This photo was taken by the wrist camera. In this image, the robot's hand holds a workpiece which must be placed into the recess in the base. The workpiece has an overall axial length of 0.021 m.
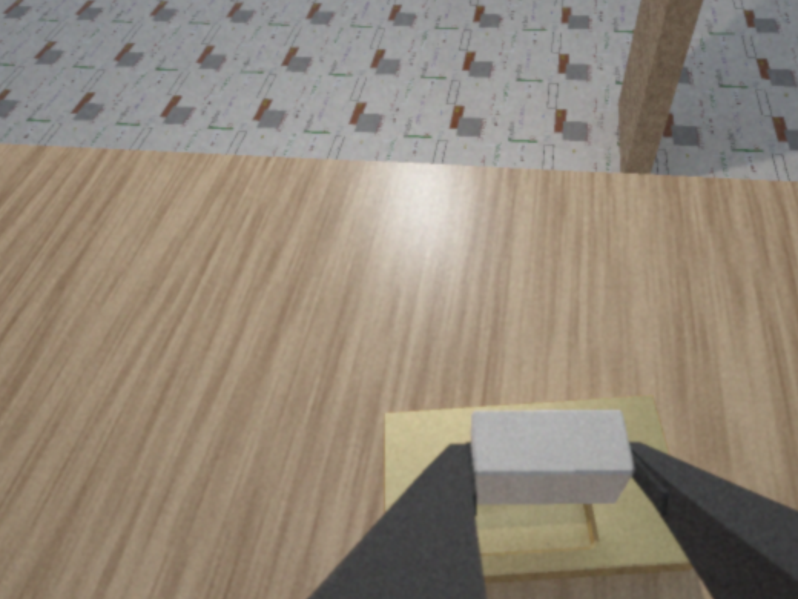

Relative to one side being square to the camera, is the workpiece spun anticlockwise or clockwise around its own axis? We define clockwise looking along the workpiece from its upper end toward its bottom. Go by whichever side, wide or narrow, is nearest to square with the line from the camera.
anticlockwise

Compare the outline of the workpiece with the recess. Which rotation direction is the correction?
Counterclockwise

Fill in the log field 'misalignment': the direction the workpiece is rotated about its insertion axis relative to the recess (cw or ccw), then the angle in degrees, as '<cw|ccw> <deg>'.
cw 2.5

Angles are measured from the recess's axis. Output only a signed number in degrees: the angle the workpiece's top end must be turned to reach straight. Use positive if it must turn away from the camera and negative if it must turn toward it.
-3.2

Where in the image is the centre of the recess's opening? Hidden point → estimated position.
(529, 519)

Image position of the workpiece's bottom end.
(540, 474)

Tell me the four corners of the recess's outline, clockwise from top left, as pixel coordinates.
(467, 494), (584, 487), (595, 544), (471, 552)

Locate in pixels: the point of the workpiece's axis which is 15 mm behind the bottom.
(547, 450)

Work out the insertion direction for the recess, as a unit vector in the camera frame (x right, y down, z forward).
[0.05, 0.53, 0.85]

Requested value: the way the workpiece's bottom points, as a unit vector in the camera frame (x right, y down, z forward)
[0.01, 0.57, 0.82]

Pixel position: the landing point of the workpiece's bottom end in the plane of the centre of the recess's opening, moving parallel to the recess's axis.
(529, 520)

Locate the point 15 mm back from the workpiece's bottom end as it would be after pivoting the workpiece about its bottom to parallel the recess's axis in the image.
(545, 452)

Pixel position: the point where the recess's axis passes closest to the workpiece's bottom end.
(540, 472)

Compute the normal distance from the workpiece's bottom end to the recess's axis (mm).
0.6
